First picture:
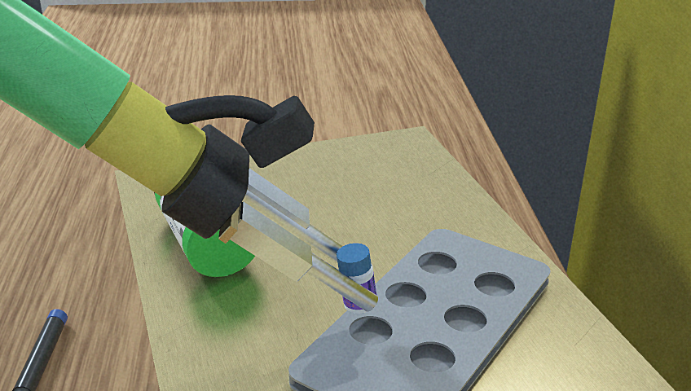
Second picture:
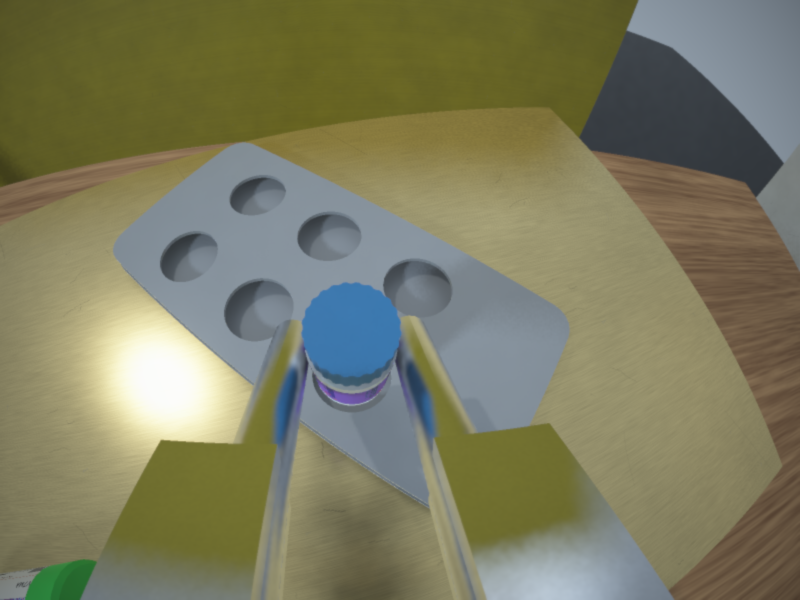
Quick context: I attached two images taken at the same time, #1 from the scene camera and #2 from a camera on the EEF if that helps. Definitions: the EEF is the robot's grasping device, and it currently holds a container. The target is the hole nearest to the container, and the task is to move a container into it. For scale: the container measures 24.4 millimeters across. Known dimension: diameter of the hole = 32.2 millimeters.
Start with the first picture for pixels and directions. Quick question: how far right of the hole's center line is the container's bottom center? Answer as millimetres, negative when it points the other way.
-7.7

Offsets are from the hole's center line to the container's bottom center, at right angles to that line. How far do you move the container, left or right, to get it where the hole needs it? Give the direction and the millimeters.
7.7 mm right

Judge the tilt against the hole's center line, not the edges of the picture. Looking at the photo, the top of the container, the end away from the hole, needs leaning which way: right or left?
right

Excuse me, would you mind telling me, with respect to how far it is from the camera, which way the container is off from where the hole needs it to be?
Too near the camera

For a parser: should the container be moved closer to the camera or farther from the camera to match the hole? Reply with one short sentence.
It should be moved farther from the camera.
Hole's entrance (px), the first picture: x=370, y=329
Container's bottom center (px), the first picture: x=361, y=304
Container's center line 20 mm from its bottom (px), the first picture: x=357, y=282
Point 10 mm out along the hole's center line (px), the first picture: x=371, y=319
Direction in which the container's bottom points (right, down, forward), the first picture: [0.13, 0.84, 0.52]
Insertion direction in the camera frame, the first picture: [-0.01, 0.86, 0.51]
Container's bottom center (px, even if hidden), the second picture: x=351, y=370
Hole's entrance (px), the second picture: x=351, y=373
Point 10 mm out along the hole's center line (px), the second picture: x=351, y=364
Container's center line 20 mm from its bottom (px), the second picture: x=351, y=356
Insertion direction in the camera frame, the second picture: [-0.08, 0.52, 0.85]
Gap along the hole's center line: 24.1 mm
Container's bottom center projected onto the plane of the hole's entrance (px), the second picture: x=352, y=392
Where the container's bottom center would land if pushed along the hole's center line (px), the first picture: x=360, y=330

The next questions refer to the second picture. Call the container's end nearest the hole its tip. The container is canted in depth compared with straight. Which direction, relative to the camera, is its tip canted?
Away from the camera

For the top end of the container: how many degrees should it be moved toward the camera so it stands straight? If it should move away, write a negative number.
-8°
